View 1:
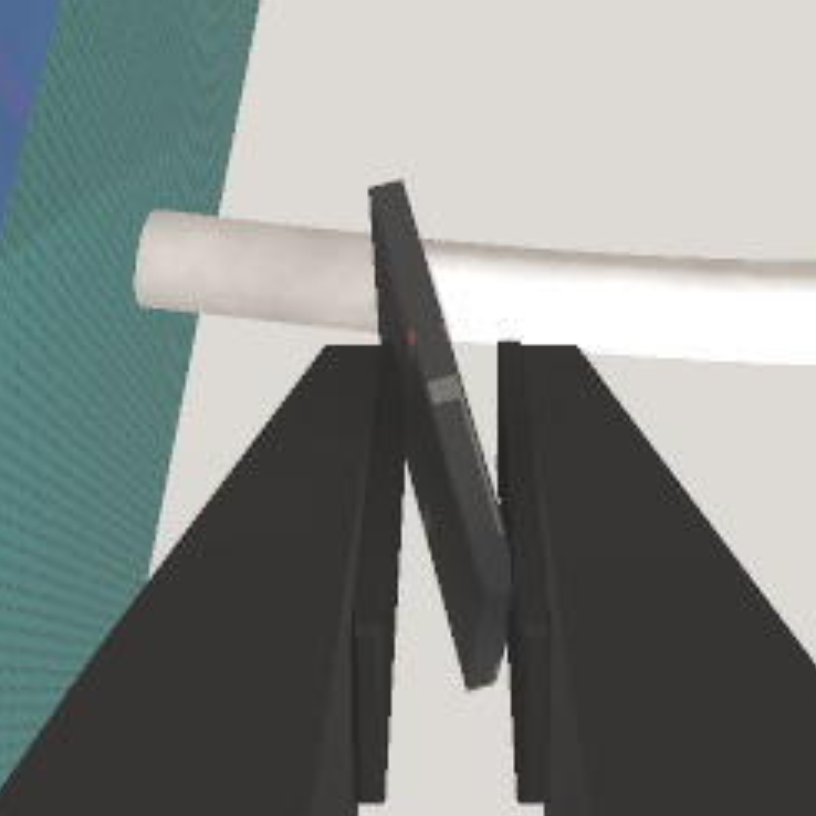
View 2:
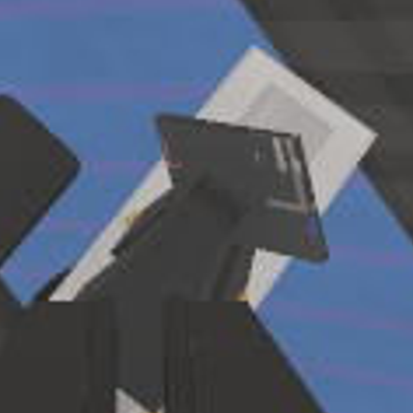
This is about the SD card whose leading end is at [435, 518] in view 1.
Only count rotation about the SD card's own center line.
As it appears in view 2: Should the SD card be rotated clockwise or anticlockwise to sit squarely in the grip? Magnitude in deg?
16° anticlockwise
